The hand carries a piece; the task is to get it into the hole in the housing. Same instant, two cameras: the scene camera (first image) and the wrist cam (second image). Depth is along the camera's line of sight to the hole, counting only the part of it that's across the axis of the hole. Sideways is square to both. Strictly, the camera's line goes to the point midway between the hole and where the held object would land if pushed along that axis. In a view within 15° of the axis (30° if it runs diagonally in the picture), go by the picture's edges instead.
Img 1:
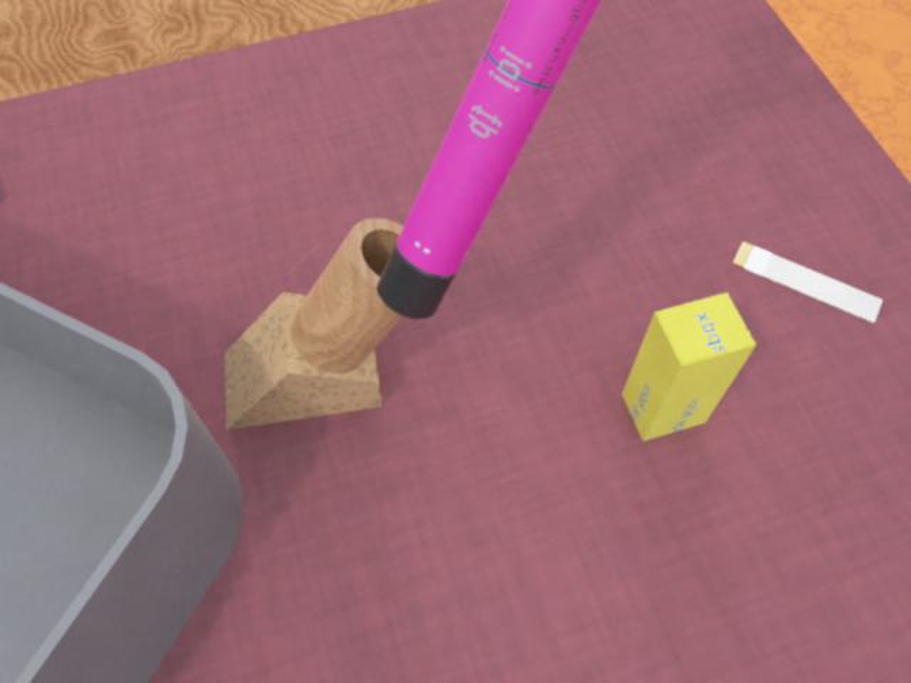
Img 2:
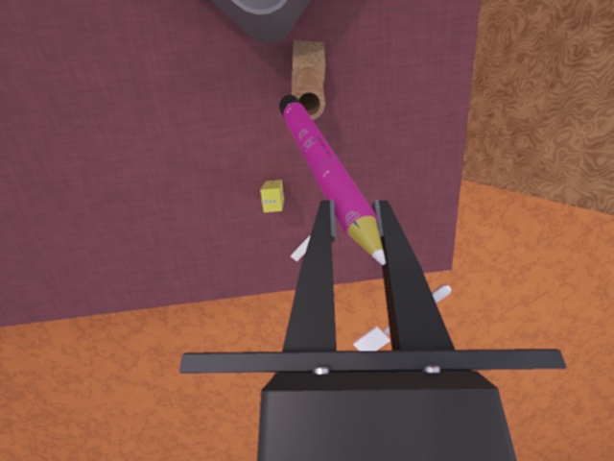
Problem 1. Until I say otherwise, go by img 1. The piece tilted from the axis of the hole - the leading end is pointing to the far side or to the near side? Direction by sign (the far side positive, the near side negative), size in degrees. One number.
-12
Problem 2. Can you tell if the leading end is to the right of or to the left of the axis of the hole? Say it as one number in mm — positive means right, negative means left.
+9.2
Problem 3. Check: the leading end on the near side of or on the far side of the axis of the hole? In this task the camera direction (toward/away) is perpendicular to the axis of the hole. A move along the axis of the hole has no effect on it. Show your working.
Img 1: leading end at (405, 300), hole at (391, 256)
Img 2: leading end at (289, 105), hole at (309, 104)
Let g be the gap along the axis, d the offset away from img 1's camera, and s the offset to the right in img 1
s ≈ 9.2 mm
In img 1 it looks -6.2 mm out along the axis: 0.72 g + 0.7 d - 0.02 s = -6.2
In img 2 it looks -14.2 mm across the axis (right is positive): 0.71 d - 0.7 s = -14.2
Solving: g = 2.3 mm, d = -10.9 mm
Final answer: Near side
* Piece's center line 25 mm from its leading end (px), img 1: (448, 214)
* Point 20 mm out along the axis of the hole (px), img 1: (429, 206)
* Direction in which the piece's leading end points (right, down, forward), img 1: [-0.41, 0.72, 0.56]
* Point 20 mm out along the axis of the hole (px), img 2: (309, 117)
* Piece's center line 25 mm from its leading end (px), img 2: (299, 121)
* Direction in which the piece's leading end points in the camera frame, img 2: [-0.31, -0.74, 0.60]
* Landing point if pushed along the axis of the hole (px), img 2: (289, 104)
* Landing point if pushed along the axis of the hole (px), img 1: (401, 305)
